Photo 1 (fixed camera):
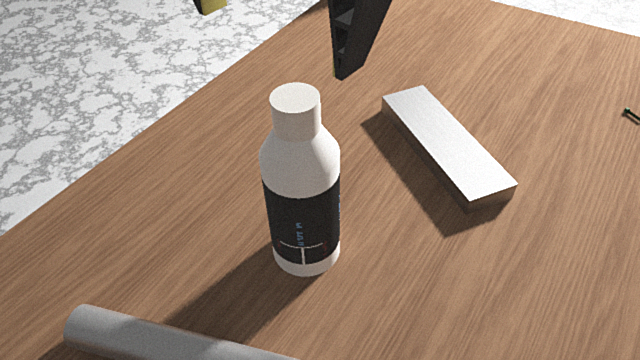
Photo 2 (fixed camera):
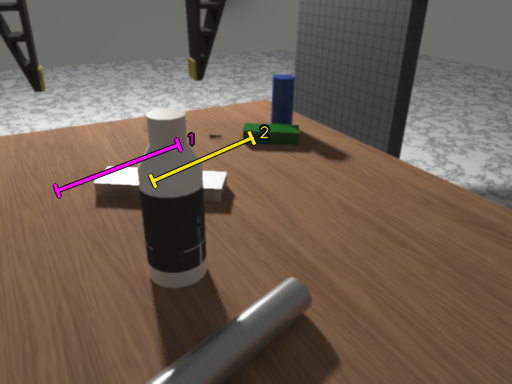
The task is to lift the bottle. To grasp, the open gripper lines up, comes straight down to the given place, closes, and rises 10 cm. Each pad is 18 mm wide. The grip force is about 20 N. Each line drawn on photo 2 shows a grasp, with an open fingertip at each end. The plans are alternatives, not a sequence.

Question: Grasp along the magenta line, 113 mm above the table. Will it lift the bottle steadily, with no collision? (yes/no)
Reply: no

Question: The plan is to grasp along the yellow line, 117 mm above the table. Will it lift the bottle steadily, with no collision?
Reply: No.
